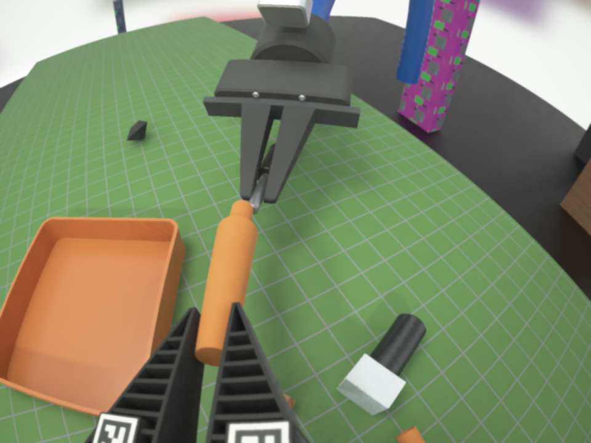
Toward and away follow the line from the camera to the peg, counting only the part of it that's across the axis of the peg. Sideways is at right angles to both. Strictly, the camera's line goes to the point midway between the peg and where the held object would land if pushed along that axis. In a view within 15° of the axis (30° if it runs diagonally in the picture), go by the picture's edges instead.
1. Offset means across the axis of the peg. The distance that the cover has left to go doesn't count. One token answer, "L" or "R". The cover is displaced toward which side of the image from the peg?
L
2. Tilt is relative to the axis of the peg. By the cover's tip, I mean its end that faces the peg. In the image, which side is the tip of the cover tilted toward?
Left
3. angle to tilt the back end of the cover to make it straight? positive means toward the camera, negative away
-9°
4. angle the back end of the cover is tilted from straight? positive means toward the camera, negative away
+9°
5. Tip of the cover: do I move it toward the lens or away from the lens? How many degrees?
Toward the lens, 9°
